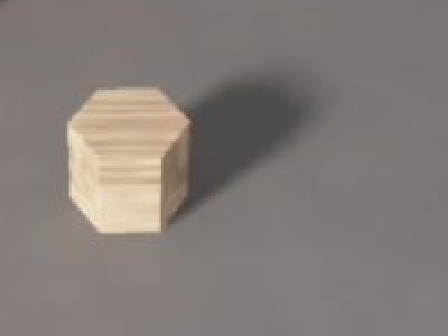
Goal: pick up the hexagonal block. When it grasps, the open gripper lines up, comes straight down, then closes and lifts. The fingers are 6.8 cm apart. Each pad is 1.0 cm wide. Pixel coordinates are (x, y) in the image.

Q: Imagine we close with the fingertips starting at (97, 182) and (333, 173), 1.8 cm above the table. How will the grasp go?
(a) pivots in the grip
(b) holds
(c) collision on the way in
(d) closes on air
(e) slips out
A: c
